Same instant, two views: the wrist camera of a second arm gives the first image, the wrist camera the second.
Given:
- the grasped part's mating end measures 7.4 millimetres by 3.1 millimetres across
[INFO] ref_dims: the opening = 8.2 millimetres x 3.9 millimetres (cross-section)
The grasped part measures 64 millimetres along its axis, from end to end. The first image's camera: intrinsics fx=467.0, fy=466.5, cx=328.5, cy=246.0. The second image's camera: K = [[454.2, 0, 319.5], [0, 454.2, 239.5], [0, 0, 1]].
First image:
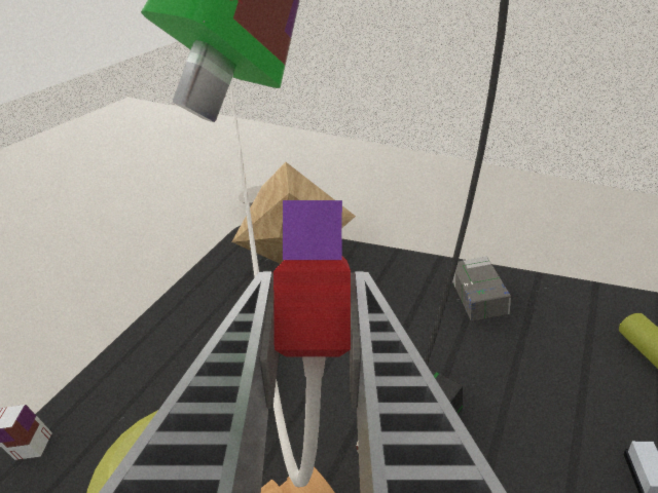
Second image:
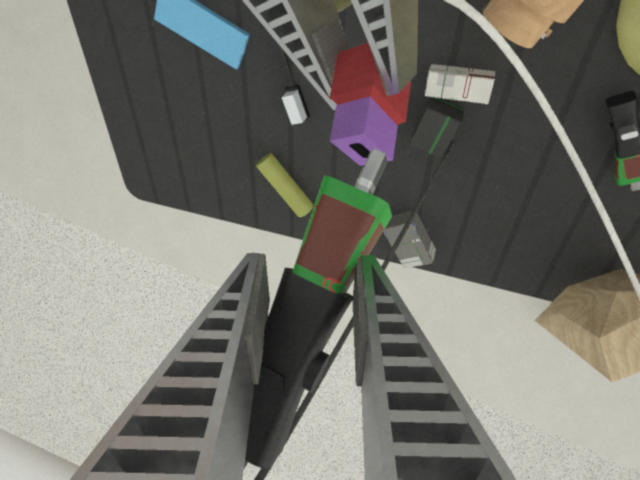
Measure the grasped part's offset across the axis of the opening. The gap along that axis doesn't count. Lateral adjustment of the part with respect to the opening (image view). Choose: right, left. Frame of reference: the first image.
Right
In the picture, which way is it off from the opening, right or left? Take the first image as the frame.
left
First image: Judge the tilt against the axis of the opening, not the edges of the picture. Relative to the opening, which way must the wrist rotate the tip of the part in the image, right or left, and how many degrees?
Right, 21 degrees
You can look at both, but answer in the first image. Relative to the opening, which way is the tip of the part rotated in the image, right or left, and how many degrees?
Left, 21 degrees
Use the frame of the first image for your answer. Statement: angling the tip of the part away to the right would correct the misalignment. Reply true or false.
true
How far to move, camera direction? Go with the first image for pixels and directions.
15 mm away from the camera.
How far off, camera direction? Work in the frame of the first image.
15 mm too close to the camera.
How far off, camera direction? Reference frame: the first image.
15 mm too close to the camera.
